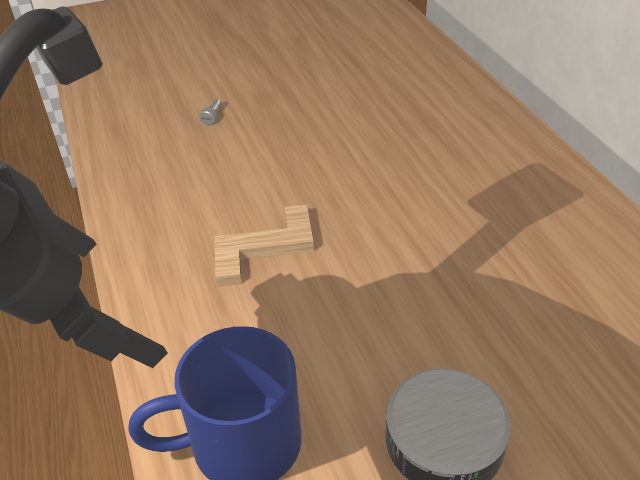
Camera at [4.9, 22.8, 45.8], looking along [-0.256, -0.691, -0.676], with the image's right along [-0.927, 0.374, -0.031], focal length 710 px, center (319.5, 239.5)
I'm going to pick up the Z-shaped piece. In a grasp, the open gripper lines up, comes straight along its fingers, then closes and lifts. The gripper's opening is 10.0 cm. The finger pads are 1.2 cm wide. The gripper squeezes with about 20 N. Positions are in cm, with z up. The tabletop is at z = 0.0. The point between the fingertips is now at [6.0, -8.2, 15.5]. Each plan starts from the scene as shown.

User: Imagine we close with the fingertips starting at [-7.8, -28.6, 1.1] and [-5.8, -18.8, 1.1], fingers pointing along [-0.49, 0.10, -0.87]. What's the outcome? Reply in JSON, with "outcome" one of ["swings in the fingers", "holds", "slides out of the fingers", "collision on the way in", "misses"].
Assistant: {"outcome": "holds"}

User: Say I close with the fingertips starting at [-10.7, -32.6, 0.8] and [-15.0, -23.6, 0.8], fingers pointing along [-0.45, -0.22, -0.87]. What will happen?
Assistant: It slips out as the fingers close.

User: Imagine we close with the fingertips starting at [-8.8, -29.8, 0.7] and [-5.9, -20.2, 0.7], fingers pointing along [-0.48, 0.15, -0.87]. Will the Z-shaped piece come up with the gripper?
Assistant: Yes

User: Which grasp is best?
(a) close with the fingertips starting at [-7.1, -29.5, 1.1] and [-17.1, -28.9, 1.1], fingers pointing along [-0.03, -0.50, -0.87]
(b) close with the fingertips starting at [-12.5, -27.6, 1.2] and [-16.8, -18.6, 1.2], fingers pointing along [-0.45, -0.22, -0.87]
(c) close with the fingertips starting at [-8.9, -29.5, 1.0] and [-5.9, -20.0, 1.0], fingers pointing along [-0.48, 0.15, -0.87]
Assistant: (c)

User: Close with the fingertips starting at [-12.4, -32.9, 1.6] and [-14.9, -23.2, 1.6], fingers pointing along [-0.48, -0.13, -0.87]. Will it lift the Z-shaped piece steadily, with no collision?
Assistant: No

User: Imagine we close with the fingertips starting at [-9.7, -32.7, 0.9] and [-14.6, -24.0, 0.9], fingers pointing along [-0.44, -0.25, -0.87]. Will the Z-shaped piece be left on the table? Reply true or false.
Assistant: true

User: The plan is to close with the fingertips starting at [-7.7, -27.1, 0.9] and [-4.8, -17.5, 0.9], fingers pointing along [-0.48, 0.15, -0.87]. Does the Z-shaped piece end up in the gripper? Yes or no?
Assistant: Yes
